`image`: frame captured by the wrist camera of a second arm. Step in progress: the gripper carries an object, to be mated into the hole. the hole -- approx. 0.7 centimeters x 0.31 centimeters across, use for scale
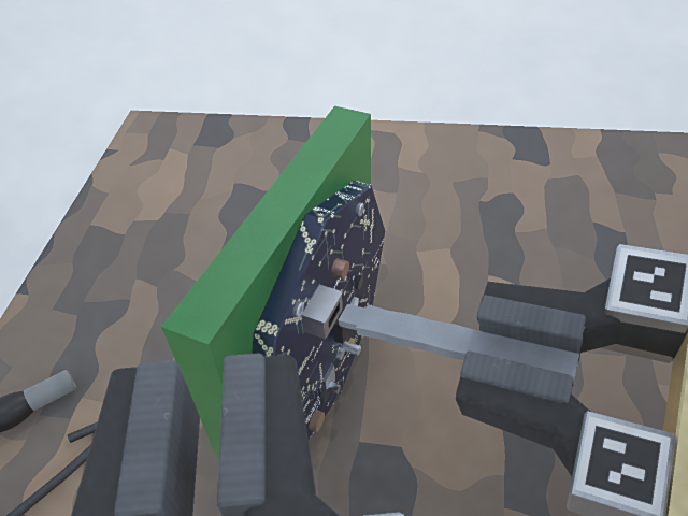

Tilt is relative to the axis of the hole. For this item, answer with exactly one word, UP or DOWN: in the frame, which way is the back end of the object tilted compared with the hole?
UP

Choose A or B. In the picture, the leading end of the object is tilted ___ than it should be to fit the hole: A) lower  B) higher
A

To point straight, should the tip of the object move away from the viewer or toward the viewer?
toward

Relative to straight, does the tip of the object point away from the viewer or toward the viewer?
away

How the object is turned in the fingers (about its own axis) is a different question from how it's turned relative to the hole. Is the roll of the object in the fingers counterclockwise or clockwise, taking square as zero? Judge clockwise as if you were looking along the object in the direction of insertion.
clockwise

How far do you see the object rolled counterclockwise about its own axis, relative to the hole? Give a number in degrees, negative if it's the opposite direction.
-1.1

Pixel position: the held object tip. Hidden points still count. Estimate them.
(343, 314)

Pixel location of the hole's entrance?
(334, 315)

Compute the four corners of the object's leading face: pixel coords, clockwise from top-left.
(347, 304), (348, 309), (339, 326), (337, 320)

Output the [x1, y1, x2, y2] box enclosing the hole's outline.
[328, 302, 339, 328]

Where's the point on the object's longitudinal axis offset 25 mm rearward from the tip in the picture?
(431, 335)

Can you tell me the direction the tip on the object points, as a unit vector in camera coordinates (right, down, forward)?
[-0.90, -0.18, 0.40]

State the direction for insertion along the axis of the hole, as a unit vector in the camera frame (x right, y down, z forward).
[-0.91, -0.27, 0.30]

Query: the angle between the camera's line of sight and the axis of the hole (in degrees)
73.5

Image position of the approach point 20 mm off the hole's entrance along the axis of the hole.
(402, 338)

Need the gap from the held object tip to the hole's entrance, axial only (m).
0.0028

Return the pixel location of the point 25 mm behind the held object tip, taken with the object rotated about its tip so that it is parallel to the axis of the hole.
(431, 344)

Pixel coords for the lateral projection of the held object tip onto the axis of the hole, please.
(343, 318)

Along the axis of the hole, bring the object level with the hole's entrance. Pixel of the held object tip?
(333, 311)
